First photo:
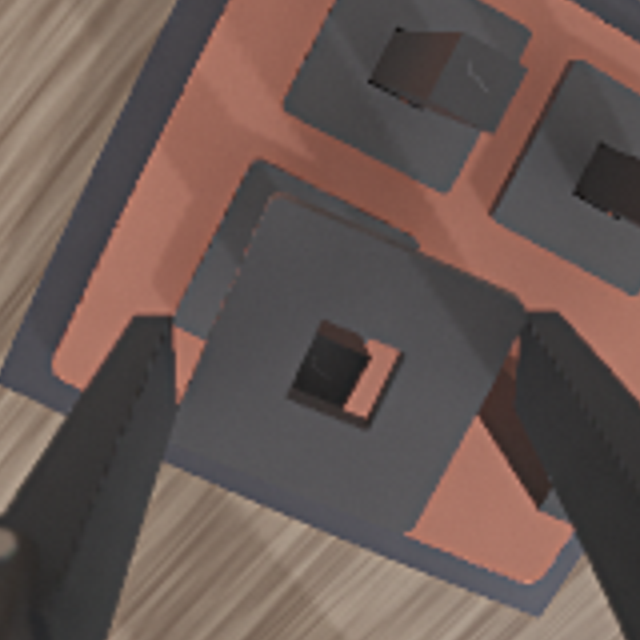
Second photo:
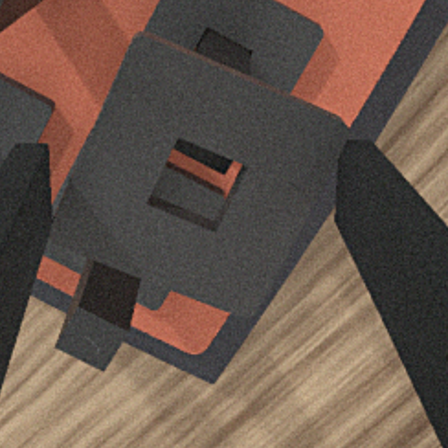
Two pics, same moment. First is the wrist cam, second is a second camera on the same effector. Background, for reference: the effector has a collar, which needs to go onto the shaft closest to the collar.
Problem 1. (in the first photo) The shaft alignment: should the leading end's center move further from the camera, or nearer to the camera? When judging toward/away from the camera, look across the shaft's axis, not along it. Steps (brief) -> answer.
The first photo: leading end at [344, 364], shaft at [321, 375]
The second photo: leading end at [196, 175], shaft at [212, 135]
Let g be the gap along the axis, d the offset away from the first photo's camera, and s the offset to the right in the first photo
s ≈ 3.4 mm
In the first photo it looks -0.6 mm out along the axis: 0.34 g + 0.94 d - 0.03 s = -0.6
In the second photo it looks 6.5 mm out along the axis: 0.31 g - 0.89 d + 0.33 s = 6.5
Solving: g = 7.8 mm, d = -3.3 mm
So: further
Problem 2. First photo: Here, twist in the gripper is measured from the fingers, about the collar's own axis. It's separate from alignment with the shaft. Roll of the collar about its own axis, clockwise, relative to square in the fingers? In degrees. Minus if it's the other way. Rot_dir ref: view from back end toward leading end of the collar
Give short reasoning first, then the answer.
Across its leading end, its midline runs from [218, 311] to [464, 413]
Square in the fingers, that would run from [208, 364] to [478, 362]
So it's rolled about 24° clockwise
So: +24
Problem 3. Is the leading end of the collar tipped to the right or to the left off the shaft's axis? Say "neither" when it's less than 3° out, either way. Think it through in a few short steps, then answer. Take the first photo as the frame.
Leading end at [344, 364]
10 mm back along its center line: [347, 392]
If it were straight, that would be at [353, 390]
The difference has a component of 6.9 px to the left
At about 8.17 px/mm, that's 6.9 / 8.17 = 0.8 mm
Its back end leans asin(0.8 / 10) = 5° that way, so its leading end points to the right
So: right
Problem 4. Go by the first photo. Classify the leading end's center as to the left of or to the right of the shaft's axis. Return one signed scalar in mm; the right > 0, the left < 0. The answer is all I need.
+3.4
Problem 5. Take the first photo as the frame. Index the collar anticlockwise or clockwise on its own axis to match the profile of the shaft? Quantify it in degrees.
4° clockwise
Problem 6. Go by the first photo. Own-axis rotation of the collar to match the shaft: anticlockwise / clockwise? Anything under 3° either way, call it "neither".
clockwise
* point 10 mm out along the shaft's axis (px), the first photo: [328, 400]
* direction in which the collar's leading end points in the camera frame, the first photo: [0.03, -0.24, 0.97]
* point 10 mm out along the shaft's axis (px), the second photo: [210, 155]
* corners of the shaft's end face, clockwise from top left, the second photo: [199, 93], [255, 123], [224, 175], [169, 147]
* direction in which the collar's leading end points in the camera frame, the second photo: [0.03, -0.24, 0.97]
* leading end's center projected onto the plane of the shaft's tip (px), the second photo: [198, 159]
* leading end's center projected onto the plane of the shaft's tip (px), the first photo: [338, 346]
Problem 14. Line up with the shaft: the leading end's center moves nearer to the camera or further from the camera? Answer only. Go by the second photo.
nearer
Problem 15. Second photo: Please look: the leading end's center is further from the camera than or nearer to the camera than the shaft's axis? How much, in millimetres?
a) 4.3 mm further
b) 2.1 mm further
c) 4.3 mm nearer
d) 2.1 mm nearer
a
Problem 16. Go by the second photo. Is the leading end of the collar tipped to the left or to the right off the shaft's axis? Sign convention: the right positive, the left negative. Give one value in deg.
-4
